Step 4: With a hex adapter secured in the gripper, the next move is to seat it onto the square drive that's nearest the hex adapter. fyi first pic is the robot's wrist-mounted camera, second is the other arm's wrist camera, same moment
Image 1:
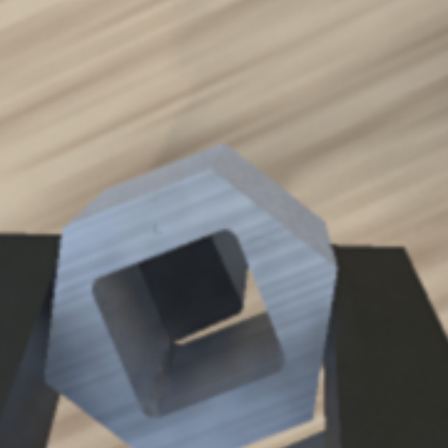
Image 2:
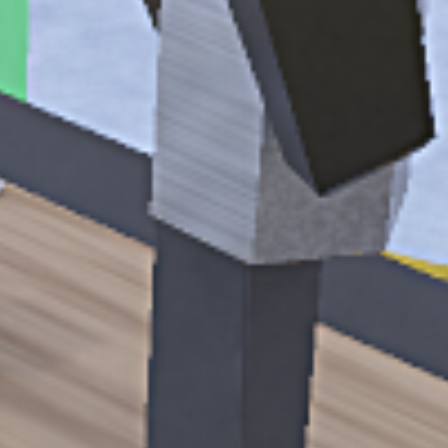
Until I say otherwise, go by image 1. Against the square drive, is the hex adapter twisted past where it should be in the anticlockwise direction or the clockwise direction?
clockwise
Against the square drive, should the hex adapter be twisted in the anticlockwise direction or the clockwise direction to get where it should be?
anticlockwise
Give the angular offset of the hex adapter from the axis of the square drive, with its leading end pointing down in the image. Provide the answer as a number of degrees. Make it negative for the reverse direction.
0.0
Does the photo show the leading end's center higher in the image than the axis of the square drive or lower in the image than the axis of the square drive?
Higher
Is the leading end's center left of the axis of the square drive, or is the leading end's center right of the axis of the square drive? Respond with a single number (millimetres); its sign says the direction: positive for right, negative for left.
4.3
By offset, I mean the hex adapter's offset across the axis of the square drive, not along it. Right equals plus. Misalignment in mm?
4.3 mm
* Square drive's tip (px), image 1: (167, 282)
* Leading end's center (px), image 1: (206, 268)
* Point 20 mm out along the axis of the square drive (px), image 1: (147, 325)
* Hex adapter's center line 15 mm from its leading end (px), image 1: (197, 297)
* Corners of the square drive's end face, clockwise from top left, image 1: (87, 253), (196, 204), (246, 311), (139, 359)
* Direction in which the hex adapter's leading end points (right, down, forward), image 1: [0.02, -0.15, 0.99]
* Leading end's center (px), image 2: (280, 204)
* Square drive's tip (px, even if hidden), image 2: (241, 209)
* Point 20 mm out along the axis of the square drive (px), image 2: (254, 22)
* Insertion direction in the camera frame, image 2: [-0.04, 0.84, 0.55]
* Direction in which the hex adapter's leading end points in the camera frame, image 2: [-0.04, 0.84, 0.55]
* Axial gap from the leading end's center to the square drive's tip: 2.2 mm
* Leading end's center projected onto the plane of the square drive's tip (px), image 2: (279, 225)
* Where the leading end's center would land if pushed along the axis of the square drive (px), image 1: (207, 264)
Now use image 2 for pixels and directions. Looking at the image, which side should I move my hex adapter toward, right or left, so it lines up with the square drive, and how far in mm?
Left, 3.8 mm
